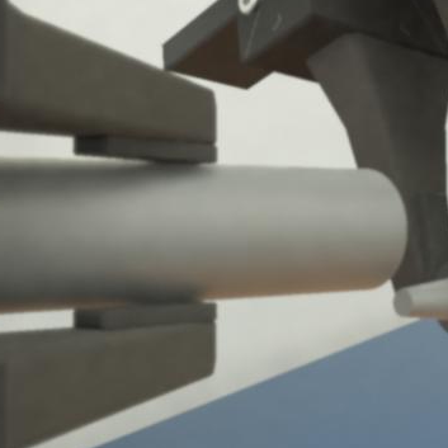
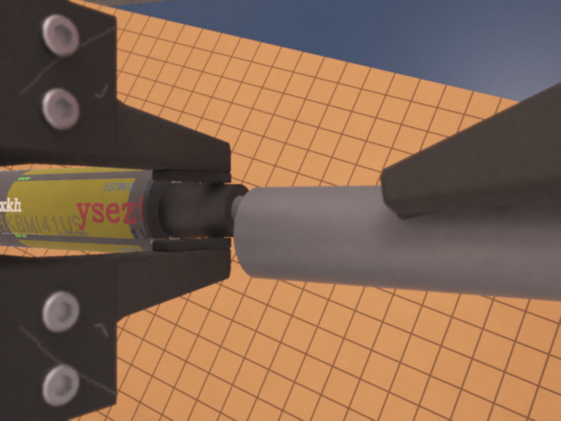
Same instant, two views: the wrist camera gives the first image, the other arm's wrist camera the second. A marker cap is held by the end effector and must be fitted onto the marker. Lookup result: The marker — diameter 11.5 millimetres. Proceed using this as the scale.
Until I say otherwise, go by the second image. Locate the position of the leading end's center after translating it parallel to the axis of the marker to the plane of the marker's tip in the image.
(257, 232)
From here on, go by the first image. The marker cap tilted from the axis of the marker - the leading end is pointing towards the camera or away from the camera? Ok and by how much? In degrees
0°
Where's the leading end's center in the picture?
(366, 229)
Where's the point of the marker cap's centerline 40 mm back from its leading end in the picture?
(75, 233)
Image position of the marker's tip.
(402, 303)
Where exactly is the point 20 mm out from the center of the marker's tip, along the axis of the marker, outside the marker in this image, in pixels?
(272, 313)
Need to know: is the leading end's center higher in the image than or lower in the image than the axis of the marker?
Higher
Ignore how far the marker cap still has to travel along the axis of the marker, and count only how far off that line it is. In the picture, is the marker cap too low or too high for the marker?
It's too high in the picture.
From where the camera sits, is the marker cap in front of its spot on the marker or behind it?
behind
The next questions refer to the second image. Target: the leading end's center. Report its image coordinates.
(257, 232)
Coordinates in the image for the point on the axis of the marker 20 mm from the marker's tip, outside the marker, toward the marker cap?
(391, 212)
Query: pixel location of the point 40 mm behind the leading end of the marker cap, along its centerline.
(511, 240)
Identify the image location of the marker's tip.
(286, 211)
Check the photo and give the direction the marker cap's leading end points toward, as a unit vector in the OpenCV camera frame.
[-0.87, -0.01, 0.49]
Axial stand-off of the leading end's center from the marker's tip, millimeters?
0.2 mm
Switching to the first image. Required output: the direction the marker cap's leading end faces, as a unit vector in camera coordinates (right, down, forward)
[0.76, -0.02, 0.65]
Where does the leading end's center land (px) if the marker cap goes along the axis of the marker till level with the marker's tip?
(366, 229)
